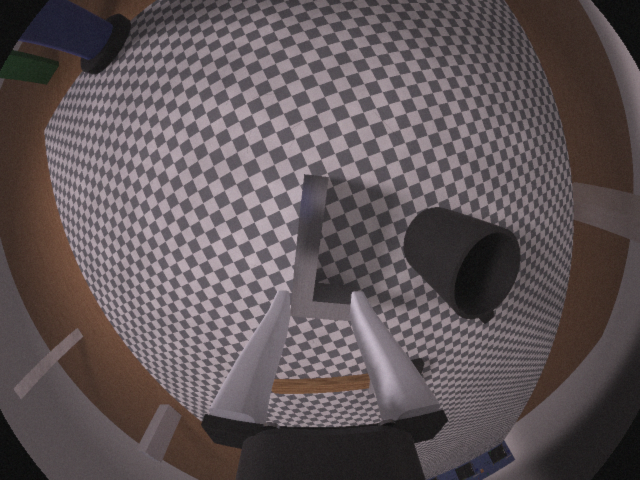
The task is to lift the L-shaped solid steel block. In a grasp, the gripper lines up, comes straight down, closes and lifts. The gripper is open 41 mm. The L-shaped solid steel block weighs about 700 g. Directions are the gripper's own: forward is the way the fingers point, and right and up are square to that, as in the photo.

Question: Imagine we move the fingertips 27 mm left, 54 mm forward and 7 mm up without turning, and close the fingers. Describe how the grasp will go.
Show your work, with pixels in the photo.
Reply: Open fingertips: [266, 264] and [312, 265]
Their height above the table: 7 mm
Way in: a finger hits the L-shaped solid steel block at [316, 266].
Answer: A finger hits the L-shaped solid steel block on the way in.

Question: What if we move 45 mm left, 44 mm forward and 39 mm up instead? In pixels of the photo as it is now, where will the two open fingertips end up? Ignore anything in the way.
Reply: [240, 231] and [289, 232]

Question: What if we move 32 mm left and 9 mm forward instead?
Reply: [248, 295] and [304, 297]
